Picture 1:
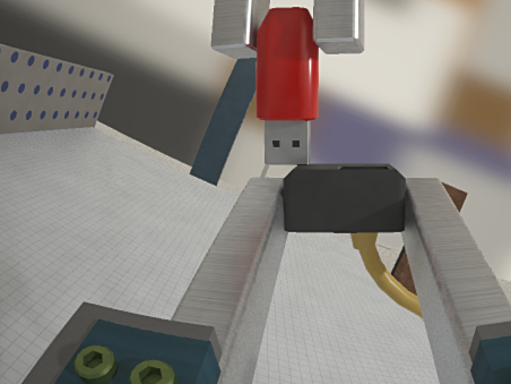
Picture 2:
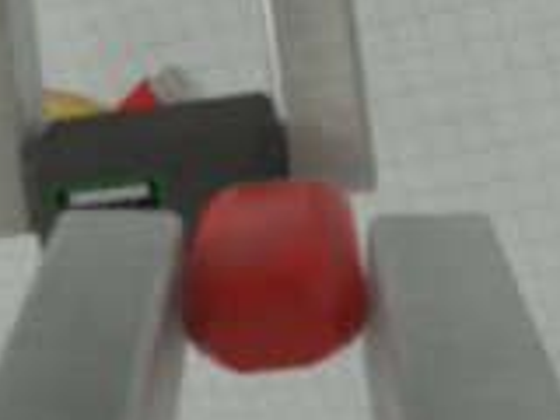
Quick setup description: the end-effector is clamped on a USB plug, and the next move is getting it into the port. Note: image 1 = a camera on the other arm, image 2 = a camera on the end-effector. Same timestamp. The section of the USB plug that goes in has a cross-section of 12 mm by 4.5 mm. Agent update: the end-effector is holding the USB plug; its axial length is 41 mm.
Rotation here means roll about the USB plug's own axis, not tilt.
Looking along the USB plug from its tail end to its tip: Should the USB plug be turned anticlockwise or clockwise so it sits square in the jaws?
clockwise
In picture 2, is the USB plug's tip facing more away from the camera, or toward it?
away
